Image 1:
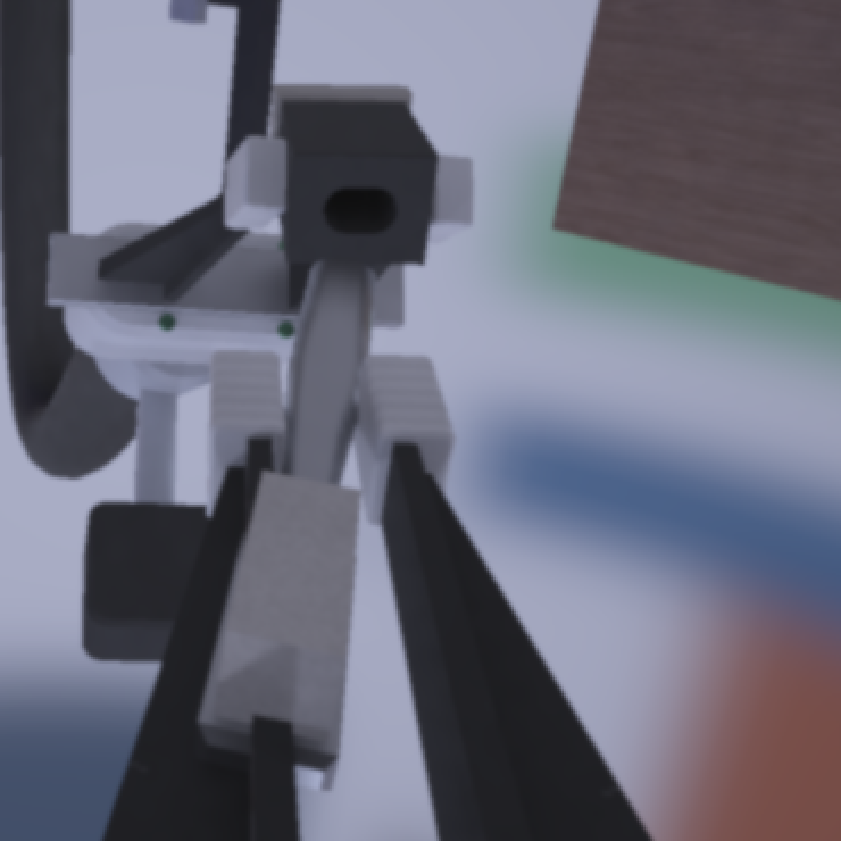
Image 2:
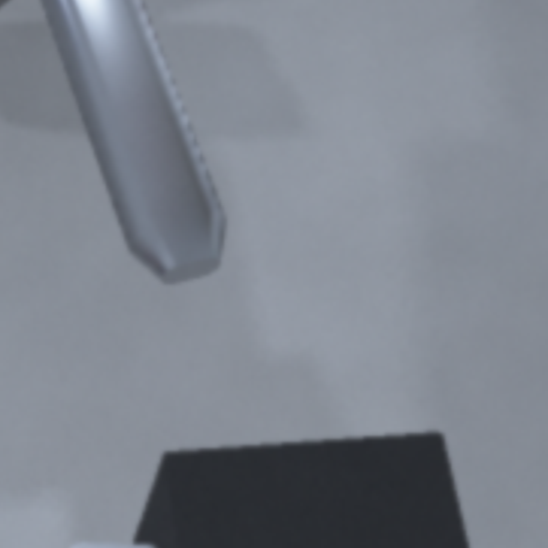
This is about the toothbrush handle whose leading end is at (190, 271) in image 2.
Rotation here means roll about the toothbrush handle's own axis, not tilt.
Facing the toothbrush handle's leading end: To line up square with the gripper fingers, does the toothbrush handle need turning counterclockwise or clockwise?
Clockwise
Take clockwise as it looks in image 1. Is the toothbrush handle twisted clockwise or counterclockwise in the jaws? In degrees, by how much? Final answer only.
Clockwise, 4°
